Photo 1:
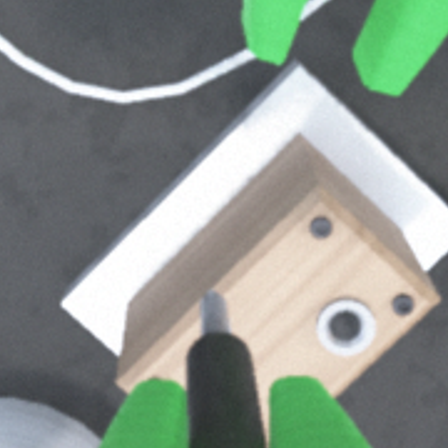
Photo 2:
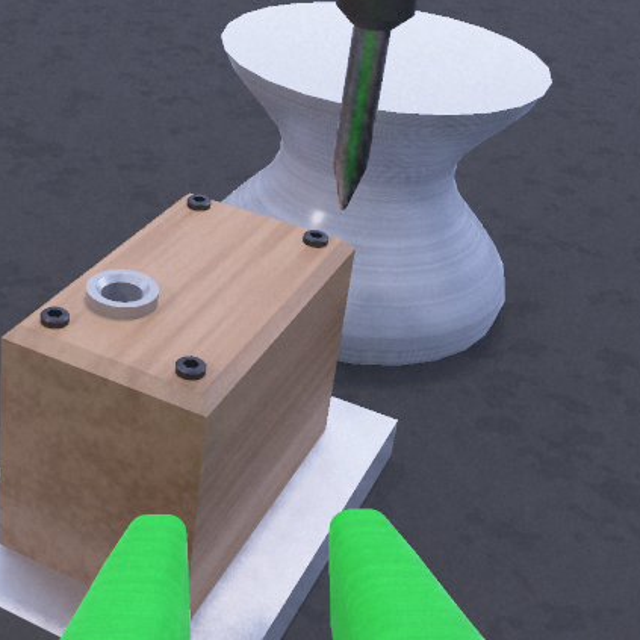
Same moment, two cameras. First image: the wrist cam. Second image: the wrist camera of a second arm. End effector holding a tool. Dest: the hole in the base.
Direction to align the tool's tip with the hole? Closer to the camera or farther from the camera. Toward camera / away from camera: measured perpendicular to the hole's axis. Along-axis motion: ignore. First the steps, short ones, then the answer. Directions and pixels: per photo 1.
Photo 1: tip at (211, 291), hole at (346, 328)
Photo 2: tip at (342, 209), hole at (122, 287)
Let g be the gap along the axis, d the offset away from photo 1's camera, and s the offset to the right in photo 1
s ≈ -22.4 mm
In photo 1 it looks -12.3 mm out along the axis: 0.43 g + 0.89 d + 0.1 s = -12.3
In photo 2 it looks 12.6 mm out along the axis: 0.86 g + 0.46 d - 0.23 s = 12.6
Solving: g = 19.8 mm, d = -20.9 mm
So: farther
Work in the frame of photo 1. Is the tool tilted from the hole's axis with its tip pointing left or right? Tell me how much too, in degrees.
left, 1°
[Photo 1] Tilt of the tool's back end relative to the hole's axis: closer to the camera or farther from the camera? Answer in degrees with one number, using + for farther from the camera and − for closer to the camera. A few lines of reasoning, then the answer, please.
If it were straight, the tool would be seen about 23° from end-on
It's seen about 21° from end-on
Its back end leans 23 - 21 = 2° closer to the camera, so its tip points farther from the camera
So: -2
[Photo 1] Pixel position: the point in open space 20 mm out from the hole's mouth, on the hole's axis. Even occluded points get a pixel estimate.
(362, 377)
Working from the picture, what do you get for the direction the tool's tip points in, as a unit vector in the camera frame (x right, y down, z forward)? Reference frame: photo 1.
[0.02, -0.16, 0.99]
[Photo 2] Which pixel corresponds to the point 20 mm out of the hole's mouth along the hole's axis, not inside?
(130, 166)
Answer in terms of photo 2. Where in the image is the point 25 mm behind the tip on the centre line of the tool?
(370, 37)
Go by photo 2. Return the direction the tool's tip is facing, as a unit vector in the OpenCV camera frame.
[-0.08, 0.88, 0.47]
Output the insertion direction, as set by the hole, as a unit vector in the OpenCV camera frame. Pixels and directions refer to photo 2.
[-0.08, 0.90, 0.43]
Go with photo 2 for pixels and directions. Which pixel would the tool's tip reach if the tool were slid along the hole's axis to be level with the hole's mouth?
(323, 329)
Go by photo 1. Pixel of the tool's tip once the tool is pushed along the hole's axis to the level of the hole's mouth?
(209, 250)
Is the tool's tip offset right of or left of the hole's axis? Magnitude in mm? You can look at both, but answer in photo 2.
right, 30.0 mm
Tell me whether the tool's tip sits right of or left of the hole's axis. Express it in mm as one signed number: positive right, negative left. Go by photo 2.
30.0
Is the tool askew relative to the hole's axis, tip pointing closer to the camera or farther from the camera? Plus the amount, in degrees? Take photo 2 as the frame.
farther, 2°
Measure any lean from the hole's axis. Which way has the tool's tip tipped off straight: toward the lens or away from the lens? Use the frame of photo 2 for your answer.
Away from the lens, by 2°.
